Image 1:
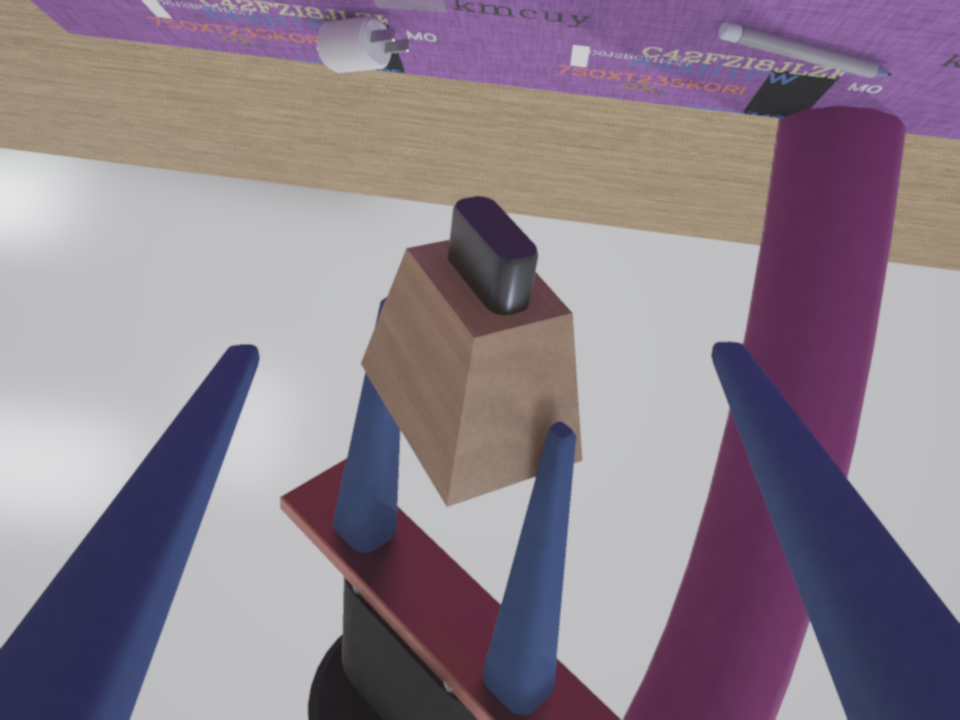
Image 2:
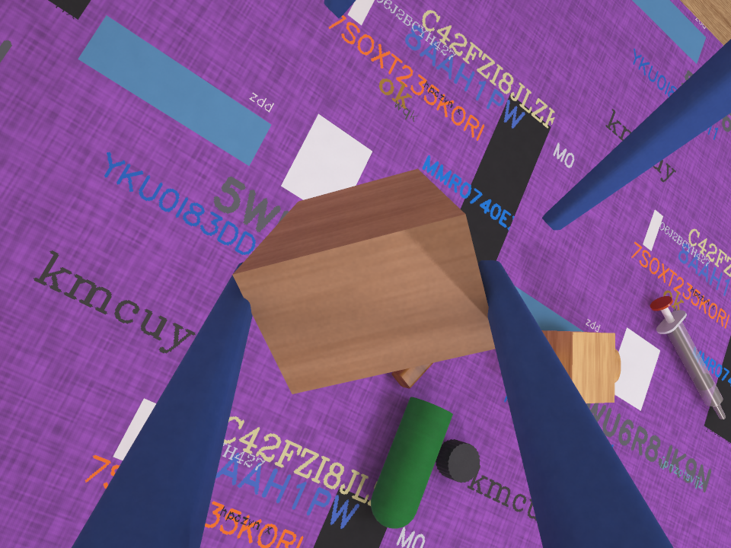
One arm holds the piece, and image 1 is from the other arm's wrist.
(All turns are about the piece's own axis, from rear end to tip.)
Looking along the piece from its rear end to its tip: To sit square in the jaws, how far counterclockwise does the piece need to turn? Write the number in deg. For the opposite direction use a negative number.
-16
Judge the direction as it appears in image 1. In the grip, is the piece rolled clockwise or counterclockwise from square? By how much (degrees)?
Clockwise, 16°
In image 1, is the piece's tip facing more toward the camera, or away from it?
Toward
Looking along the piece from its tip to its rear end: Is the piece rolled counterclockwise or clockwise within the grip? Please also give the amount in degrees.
Clockwise, 16°
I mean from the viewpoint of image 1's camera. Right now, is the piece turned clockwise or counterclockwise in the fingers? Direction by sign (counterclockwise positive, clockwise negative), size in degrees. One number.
-16
